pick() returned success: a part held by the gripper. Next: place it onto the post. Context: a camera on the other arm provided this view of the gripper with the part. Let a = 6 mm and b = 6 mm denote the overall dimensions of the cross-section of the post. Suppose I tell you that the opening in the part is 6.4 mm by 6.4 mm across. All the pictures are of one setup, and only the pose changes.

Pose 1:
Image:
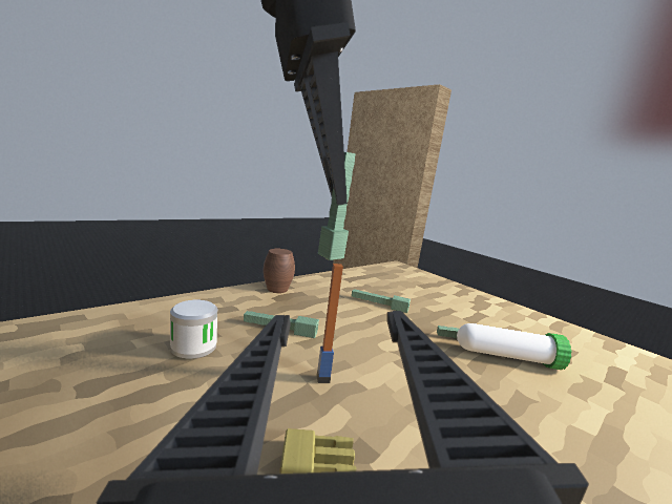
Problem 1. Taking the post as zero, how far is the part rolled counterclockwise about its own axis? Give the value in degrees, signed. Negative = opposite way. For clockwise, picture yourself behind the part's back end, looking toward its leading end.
30

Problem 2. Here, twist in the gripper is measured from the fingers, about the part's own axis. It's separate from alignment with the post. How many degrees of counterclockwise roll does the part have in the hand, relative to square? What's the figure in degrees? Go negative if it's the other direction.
31

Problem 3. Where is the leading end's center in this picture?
(330, 256)

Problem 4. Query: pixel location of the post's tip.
(338, 265)

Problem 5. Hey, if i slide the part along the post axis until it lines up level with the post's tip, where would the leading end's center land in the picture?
(330, 261)

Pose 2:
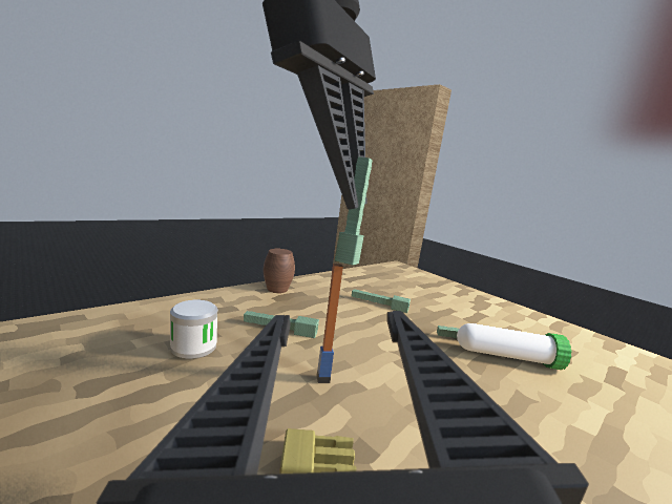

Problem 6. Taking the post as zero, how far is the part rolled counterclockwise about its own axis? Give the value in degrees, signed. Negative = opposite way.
-33

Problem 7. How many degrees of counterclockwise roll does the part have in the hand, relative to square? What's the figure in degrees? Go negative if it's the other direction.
0

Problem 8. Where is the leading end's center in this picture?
(346, 262)

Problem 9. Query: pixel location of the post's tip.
(338, 265)

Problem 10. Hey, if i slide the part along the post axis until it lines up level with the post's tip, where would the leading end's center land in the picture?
(346, 265)

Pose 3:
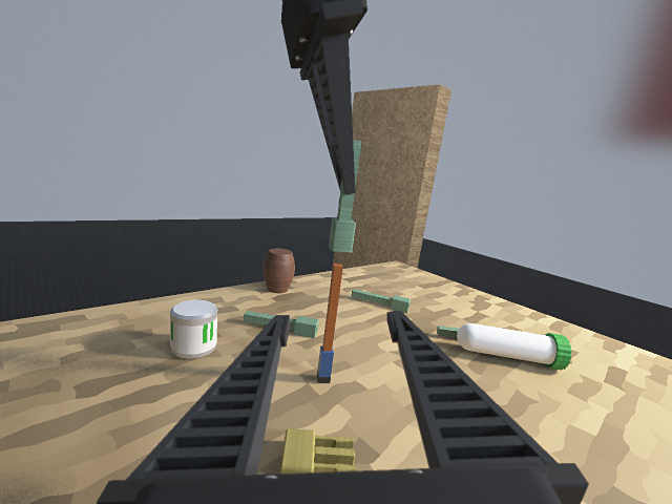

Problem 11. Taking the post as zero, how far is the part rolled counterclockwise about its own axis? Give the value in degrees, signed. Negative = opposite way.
0

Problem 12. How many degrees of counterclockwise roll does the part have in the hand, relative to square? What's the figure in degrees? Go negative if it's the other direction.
0

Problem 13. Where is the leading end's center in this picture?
(340, 249)

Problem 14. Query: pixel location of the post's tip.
(338, 265)

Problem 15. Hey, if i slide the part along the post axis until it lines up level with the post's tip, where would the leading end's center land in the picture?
(338, 265)

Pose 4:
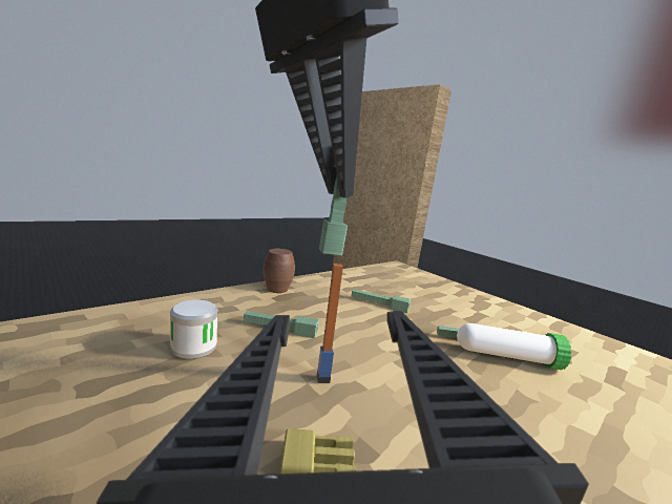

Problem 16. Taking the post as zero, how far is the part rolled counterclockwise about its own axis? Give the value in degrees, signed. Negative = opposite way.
1

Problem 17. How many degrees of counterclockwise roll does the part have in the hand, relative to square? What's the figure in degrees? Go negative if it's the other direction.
-18

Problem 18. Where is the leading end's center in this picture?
(330, 252)

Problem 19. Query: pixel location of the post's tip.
(338, 265)

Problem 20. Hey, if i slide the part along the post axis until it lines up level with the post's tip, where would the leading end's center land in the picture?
(328, 265)

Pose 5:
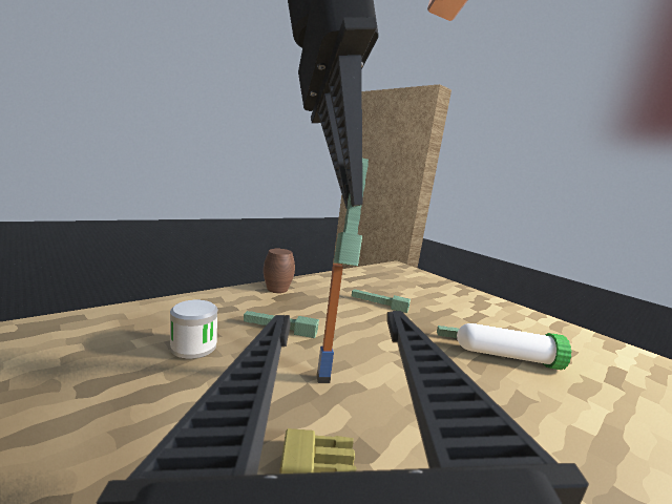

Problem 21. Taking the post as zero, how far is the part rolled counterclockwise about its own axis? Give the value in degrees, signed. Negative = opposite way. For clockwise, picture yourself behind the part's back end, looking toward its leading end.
-1

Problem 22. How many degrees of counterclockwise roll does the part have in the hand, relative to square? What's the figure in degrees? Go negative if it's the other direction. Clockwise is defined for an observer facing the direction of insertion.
0

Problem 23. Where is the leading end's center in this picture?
(345, 264)

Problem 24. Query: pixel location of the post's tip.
(338, 265)

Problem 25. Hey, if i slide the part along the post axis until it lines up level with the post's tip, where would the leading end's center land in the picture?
(344, 269)
